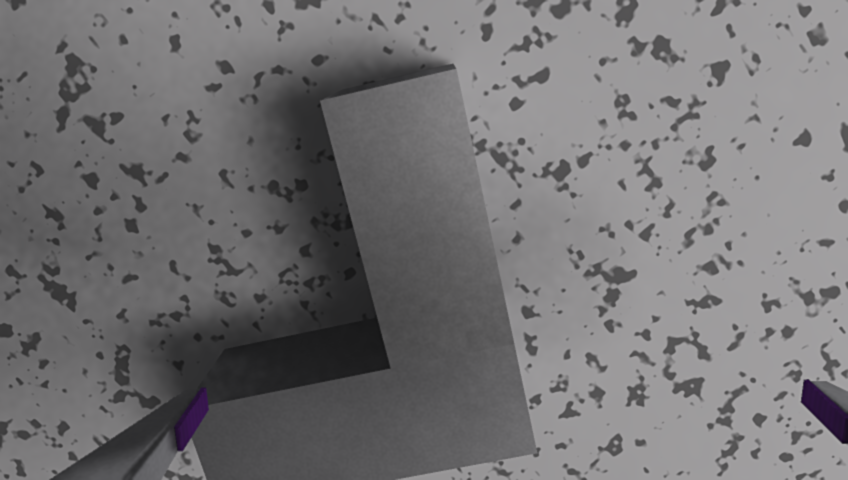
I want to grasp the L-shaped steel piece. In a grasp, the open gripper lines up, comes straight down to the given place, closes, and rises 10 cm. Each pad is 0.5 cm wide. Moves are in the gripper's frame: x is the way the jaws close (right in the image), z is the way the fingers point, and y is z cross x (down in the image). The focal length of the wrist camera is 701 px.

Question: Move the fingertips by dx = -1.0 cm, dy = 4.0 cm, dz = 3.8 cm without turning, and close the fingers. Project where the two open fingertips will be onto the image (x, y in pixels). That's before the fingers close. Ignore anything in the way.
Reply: (232, 468) and (665, 464)

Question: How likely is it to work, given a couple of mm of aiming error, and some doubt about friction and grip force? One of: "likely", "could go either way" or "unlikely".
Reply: unlikely

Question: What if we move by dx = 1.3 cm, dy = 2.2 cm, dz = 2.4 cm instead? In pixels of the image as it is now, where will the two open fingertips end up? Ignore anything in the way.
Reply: (309, 432) and (797, 426)

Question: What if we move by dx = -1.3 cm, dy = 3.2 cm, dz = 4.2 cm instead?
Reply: (223, 433) and (651, 428)
